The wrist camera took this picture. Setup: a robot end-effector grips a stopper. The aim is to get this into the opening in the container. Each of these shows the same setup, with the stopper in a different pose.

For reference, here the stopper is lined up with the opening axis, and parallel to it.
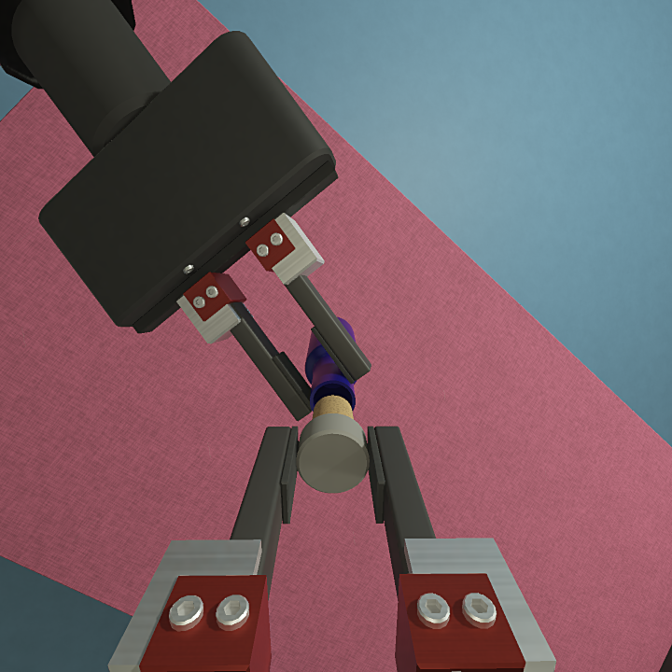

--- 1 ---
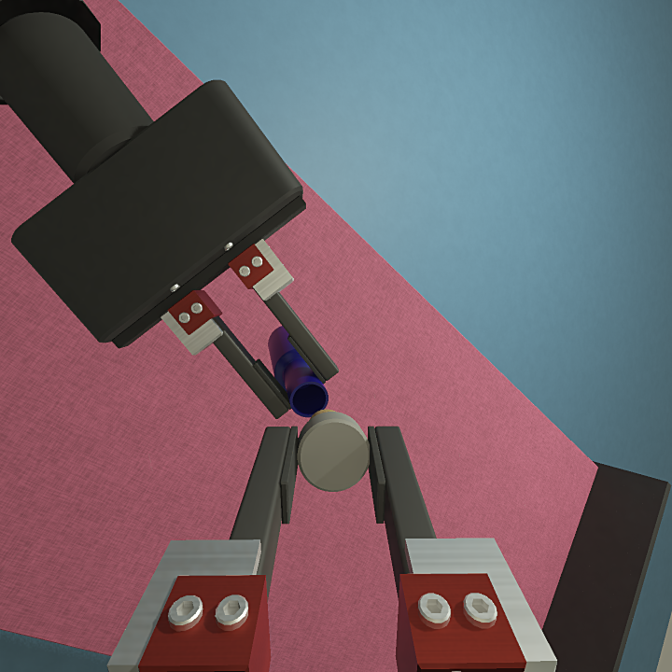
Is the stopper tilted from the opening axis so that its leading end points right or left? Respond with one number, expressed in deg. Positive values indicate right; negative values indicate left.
2
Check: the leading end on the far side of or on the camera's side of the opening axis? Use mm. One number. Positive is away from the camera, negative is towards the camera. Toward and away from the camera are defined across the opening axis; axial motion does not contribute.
-5
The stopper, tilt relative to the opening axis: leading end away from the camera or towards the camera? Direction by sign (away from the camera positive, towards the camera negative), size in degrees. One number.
16
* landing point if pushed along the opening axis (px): (310, 389)

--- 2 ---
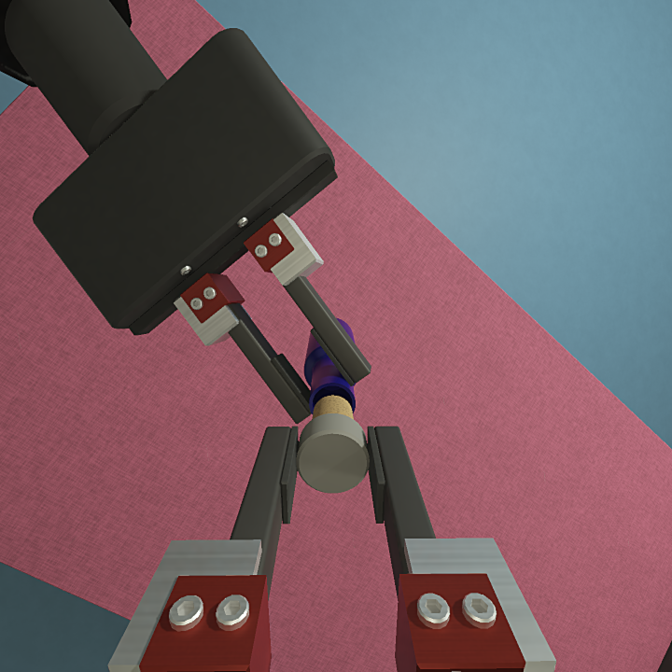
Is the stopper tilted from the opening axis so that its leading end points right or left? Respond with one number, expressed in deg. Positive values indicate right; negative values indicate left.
0
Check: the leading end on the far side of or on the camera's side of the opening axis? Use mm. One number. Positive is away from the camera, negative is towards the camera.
0
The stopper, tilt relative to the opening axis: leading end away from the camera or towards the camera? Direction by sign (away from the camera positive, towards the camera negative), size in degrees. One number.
0
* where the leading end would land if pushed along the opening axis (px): (332, 404)

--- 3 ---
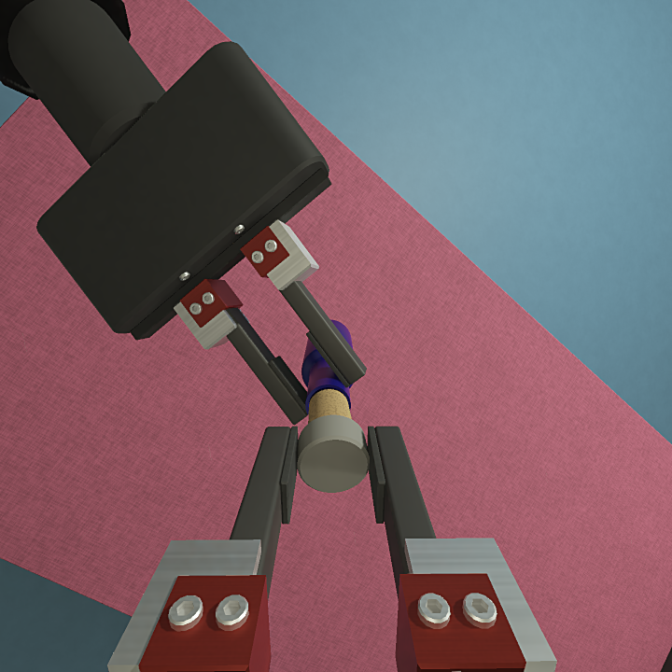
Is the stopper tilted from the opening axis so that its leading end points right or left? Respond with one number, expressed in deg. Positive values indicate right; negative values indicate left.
-4
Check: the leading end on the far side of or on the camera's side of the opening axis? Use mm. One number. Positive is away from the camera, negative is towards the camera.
-6
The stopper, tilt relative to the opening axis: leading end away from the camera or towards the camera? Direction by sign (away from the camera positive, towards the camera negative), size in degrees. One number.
-7
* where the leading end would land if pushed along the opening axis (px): (328, 393)

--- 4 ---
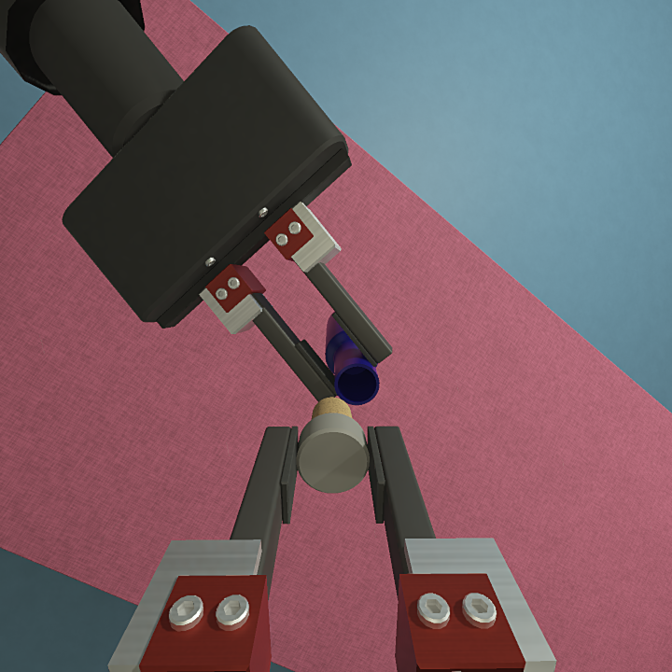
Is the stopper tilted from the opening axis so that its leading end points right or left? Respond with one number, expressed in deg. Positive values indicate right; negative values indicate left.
-1
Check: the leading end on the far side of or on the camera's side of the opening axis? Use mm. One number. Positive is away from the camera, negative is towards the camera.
6
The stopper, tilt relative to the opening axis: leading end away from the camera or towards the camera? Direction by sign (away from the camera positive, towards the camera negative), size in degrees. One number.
2
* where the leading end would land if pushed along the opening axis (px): (331, 398)

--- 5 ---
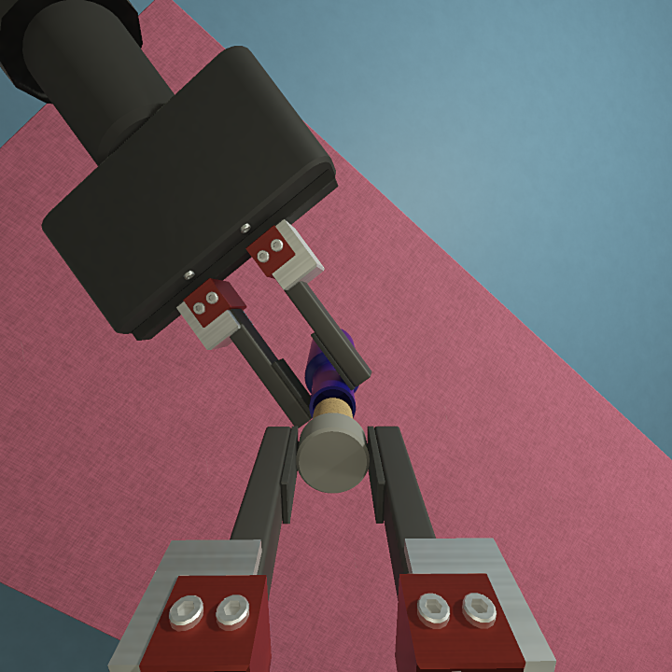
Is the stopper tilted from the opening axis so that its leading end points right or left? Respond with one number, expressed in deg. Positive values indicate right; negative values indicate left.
0
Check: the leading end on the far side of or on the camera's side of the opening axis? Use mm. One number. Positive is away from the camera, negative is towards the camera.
0
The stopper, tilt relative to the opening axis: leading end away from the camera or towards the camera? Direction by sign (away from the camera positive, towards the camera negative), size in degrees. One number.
0
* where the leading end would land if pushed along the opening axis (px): (332, 408)

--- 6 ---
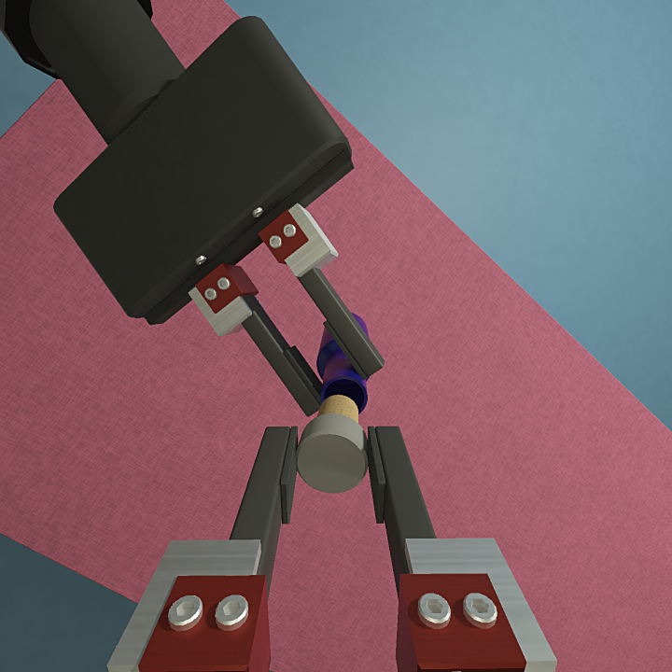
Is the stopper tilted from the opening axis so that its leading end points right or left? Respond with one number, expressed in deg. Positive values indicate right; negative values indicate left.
3
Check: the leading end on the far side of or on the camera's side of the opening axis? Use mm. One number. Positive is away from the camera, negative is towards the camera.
3
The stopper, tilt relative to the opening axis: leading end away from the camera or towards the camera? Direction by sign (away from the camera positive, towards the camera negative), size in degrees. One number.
0
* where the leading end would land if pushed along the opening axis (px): (339, 404)

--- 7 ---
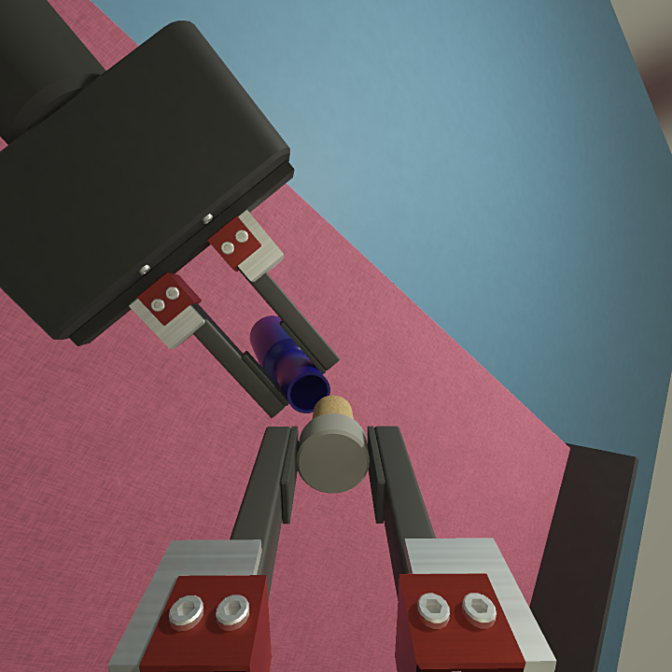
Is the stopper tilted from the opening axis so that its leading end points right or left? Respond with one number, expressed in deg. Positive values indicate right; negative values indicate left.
18
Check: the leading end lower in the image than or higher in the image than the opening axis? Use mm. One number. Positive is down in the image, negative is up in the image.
2
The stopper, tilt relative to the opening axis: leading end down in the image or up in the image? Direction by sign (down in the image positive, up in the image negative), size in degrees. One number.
-1
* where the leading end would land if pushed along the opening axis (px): (319, 394)
